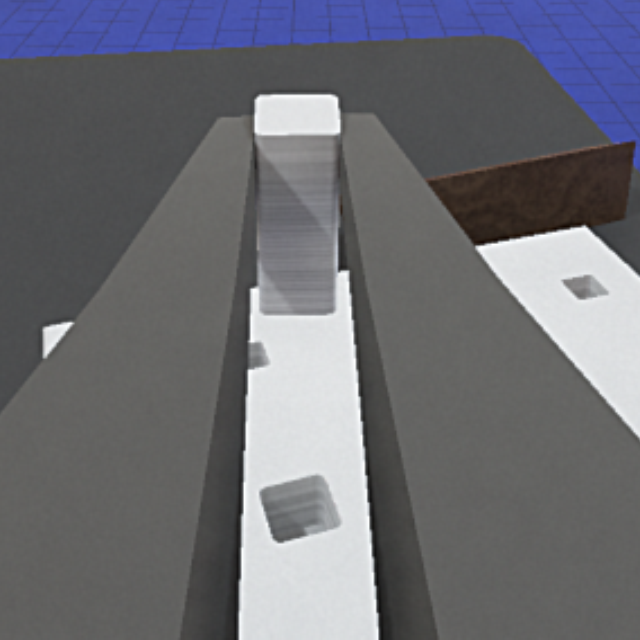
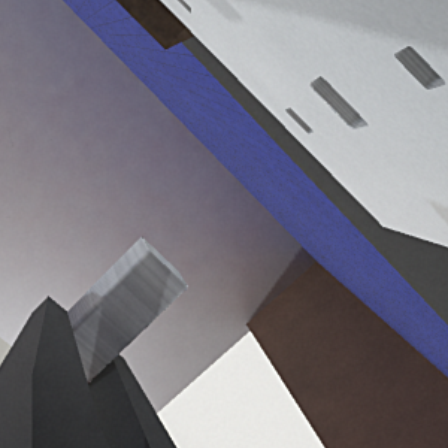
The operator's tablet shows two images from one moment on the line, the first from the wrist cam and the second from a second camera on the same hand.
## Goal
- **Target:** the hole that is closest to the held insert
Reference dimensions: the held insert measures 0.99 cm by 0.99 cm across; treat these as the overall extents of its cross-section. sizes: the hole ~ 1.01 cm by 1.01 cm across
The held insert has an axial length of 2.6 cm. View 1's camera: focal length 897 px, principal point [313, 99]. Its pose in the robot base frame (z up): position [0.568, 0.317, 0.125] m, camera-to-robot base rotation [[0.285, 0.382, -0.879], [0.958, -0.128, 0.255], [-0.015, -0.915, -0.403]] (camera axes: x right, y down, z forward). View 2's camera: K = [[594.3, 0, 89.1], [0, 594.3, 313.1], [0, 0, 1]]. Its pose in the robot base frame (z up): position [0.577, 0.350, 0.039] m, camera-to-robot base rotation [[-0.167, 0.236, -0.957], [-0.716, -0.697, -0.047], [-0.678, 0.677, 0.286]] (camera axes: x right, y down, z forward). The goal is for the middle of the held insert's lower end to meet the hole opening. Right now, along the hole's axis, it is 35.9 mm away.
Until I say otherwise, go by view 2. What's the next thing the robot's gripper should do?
Tilt the held insert's tail end 4 degrees to the far side, pivoting on its leading end. Roll it 15 degrees counterclockwise, as seen from its tail end. Shift the held insert 1.5 mm toward the bottom of the picture and 2.4 mm to the near side. Then push it straight in.
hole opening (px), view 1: [299, 506]
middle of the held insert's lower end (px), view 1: [297, 290]
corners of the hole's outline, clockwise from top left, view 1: [257, 488], [322, 472], [343, 525], [274, 544]
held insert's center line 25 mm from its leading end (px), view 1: [297, 123]
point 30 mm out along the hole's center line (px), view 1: [294, 339]
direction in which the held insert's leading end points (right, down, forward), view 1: [-0.01, 0.89, 0.46]
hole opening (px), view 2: [337, 104]
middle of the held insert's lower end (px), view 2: [164, 261]
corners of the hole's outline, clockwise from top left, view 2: [308, 84], [321, 75], [369, 125], [352, 129]
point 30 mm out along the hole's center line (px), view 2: [194, 243]
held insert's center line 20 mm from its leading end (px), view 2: [85, 339]
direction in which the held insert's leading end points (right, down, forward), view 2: [0.69, -0.69, -0.23]
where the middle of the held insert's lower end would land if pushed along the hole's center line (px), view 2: [328, 100]
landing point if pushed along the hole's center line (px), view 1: [302, 491]
